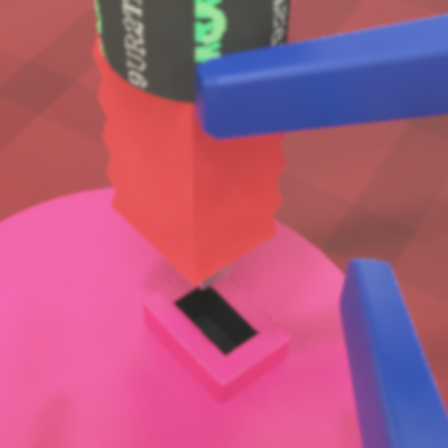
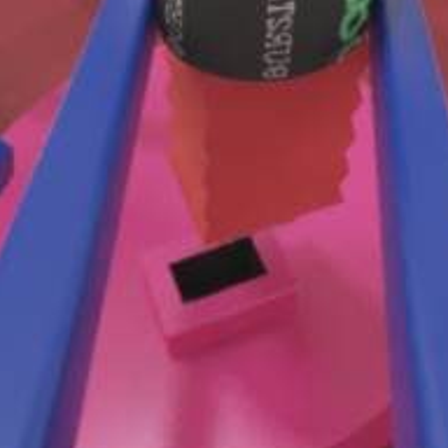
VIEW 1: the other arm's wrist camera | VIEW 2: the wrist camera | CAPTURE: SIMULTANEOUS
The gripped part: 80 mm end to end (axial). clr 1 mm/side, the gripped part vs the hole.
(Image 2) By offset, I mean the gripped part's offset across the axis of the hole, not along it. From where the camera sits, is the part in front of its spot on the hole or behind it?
behind
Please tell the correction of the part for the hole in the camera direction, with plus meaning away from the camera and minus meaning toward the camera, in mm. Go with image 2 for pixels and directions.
-2.8 mm
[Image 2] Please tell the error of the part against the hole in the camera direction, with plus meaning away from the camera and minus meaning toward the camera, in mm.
+2.8 mm
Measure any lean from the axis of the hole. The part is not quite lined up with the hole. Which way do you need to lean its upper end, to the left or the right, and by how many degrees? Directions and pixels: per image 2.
To the left, 2°
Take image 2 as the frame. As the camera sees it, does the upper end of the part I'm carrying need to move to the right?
No
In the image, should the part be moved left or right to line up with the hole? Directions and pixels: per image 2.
Left
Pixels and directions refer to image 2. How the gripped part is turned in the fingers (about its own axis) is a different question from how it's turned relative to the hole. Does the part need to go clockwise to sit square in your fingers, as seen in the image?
Yes
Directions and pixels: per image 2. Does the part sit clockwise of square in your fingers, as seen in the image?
No
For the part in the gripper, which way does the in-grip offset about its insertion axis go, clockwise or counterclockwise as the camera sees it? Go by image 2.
counterclockwise
